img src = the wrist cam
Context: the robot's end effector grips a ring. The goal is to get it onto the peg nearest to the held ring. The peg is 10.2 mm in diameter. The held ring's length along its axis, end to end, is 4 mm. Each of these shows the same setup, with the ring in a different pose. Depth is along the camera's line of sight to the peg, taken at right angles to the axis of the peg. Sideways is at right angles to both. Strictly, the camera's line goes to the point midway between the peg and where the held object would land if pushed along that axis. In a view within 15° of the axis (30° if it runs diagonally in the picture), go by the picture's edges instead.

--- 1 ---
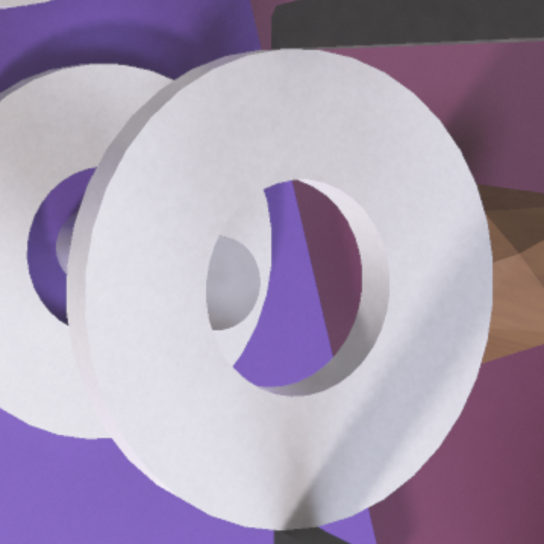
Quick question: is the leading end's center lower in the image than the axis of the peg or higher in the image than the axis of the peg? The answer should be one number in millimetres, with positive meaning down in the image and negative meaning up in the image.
-1.8
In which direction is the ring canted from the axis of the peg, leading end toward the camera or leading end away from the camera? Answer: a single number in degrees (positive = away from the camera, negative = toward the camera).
-3
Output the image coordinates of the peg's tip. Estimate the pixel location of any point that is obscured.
(218, 283)
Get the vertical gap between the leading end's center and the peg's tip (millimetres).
6.2

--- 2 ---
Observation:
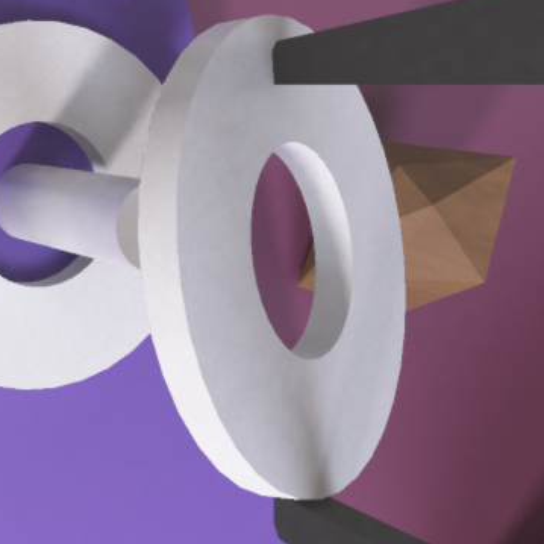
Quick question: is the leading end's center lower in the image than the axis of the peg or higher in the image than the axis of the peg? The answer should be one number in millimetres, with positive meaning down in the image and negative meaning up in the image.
0.2
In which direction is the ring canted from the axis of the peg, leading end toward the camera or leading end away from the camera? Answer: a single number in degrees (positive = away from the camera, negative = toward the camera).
-25
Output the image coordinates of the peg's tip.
(156, 227)
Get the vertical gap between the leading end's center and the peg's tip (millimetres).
11.3

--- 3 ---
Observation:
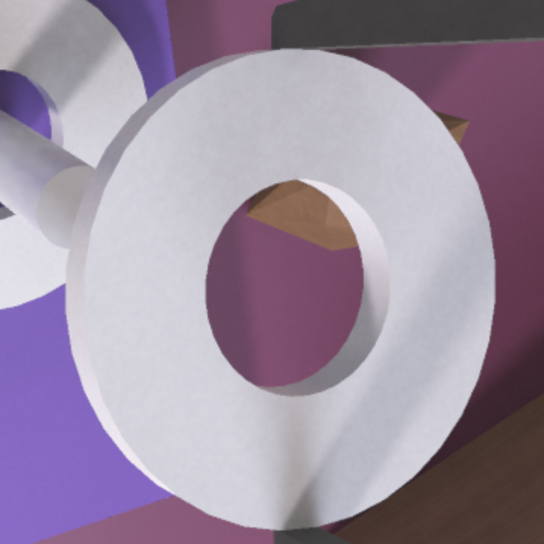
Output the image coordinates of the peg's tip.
(76, 207)
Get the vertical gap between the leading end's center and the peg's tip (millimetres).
21.6

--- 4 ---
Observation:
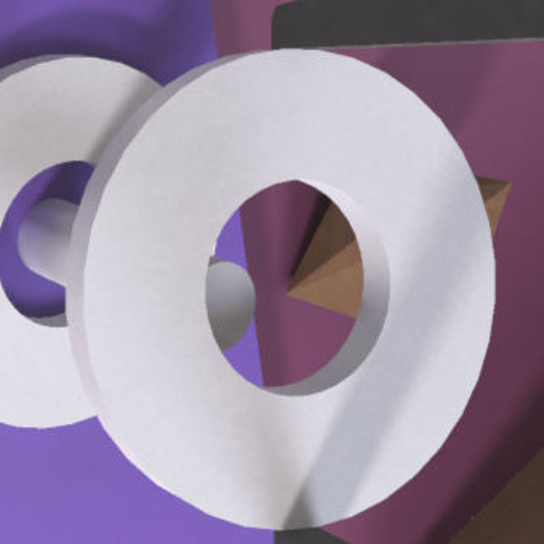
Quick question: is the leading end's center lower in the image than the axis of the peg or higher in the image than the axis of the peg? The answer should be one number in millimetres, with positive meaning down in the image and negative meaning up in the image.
-4.8
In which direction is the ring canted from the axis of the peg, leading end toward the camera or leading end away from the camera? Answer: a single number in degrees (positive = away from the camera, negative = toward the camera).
11
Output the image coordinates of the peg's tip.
(219, 307)
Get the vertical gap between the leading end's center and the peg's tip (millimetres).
6.2

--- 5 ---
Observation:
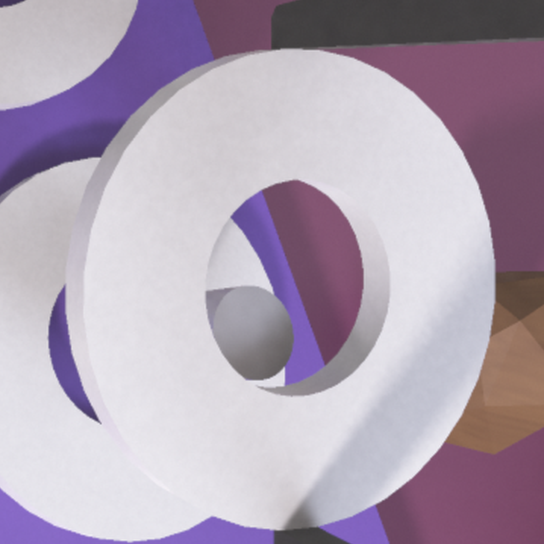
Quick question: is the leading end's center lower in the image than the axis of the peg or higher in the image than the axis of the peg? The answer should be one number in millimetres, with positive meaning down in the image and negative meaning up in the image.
-5.0
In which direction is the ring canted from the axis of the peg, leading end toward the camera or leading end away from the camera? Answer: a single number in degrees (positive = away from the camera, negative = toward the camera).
2
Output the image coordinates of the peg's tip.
(253, 332)
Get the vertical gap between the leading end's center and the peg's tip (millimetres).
7.6
